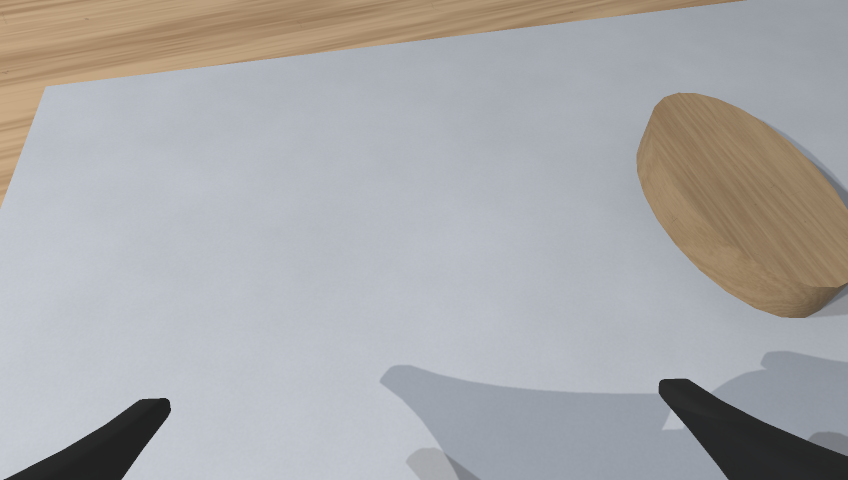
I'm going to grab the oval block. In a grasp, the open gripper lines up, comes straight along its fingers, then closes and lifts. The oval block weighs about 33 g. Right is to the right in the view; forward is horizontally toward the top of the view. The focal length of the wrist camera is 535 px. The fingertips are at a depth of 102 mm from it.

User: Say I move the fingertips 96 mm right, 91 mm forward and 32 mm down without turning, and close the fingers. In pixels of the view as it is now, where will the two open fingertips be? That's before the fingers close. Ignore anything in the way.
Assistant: (564, 183) and (832, 175)

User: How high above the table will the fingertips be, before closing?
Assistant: 7 mm

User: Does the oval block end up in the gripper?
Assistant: Yes.

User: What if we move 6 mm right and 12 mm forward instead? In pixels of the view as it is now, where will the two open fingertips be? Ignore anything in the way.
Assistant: (220, 347) and (673, 330)

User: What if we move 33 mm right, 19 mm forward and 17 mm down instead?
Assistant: (360, 354) and (749, 340)

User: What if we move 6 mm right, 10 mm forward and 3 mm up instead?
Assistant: (208, 352) and (679, 335)
